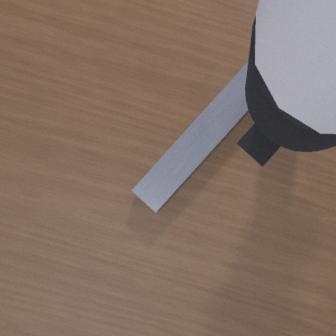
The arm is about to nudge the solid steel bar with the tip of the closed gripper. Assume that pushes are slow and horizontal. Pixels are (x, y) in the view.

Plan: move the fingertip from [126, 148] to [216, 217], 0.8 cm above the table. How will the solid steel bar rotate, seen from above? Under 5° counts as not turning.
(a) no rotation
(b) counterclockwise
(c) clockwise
b
